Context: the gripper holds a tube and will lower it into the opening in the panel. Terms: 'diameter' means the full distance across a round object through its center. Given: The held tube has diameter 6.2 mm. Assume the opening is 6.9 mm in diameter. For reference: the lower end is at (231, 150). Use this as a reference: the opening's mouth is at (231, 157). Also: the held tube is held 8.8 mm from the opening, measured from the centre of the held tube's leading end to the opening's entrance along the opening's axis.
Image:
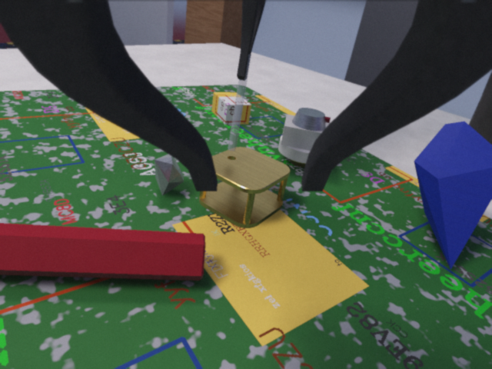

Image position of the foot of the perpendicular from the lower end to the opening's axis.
(233, 147)
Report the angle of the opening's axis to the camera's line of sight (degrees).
63.8
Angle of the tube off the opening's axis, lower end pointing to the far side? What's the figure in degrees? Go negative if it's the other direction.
-16.4
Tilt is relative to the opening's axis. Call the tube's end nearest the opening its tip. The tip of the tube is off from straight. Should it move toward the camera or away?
away
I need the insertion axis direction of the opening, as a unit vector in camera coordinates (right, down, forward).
[-0.15, 0.86, 0.48]
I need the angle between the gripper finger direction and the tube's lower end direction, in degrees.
0.0
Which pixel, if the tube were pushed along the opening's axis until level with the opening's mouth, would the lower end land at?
(230, 160)
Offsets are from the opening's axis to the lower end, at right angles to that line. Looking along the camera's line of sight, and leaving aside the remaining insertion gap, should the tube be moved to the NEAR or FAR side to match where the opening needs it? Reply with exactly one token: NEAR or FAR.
FAR
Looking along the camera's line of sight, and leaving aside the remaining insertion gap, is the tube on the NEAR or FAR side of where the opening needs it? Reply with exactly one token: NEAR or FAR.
NEAR
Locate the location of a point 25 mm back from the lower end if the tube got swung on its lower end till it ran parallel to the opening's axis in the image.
(235, 119)
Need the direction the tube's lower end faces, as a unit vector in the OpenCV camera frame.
[-0.17, 0.96, 0.22]
